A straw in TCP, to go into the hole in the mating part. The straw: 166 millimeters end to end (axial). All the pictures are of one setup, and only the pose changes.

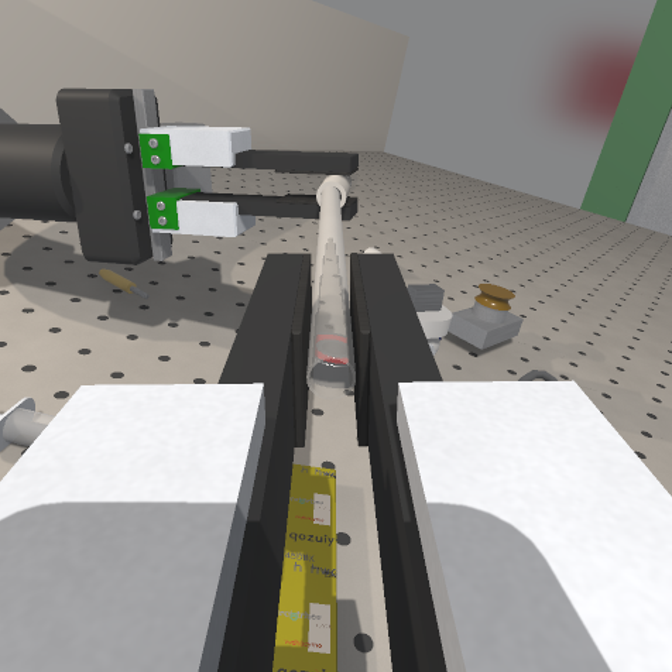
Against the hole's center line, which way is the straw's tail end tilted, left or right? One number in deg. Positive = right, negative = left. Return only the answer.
6

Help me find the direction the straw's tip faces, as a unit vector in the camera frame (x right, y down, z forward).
[-0.03, -0.35, 0.93]

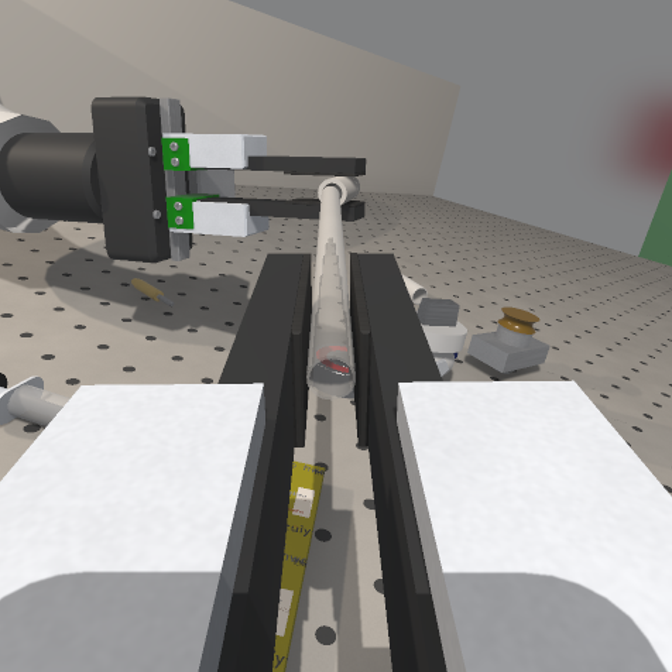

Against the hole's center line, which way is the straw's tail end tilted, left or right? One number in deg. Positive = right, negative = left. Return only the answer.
12

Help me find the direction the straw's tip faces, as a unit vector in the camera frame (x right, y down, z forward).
[-0.03, -0.35, 0.93]
